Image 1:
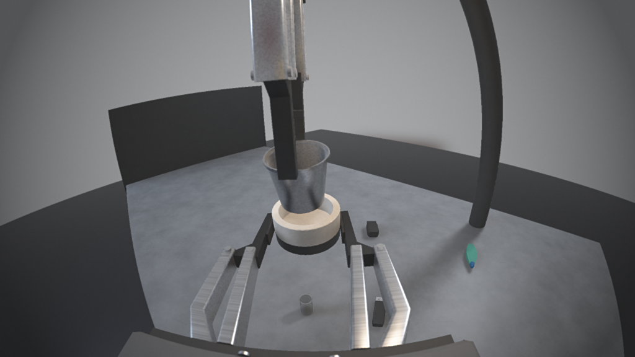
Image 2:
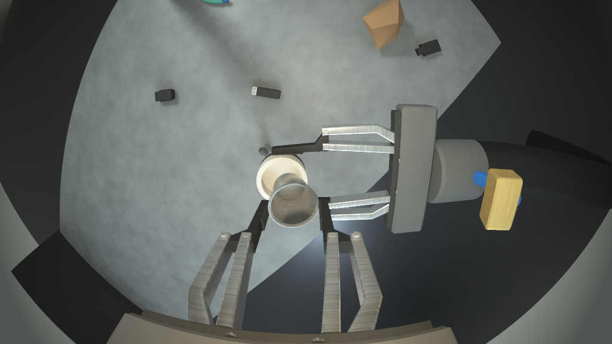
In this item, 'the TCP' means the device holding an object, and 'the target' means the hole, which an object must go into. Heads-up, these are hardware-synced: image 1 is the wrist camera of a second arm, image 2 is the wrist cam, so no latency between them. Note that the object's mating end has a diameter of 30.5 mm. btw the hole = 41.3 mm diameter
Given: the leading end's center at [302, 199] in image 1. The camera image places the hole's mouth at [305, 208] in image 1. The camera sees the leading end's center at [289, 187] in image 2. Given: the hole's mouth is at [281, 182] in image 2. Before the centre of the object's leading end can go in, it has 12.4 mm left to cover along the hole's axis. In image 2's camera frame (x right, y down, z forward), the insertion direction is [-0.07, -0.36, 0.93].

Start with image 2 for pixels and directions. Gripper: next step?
Swing the object's back end 5.4° to the left, pivoting on its leading end. Move the object 7.3 mm to the left. Then guide it straight in.
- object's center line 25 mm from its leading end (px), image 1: [298, 168]
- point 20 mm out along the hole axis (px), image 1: [303, 184]
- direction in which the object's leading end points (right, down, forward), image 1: [0.08, 0.84, 0.53]
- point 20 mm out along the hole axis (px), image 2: [281, 191]
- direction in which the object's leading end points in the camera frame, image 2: [-0.16, -0.37, 0.91]
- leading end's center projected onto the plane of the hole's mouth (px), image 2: [289, 182]
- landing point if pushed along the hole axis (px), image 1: [304, 213]

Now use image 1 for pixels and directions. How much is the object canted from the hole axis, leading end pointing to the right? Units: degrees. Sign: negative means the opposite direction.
2.1
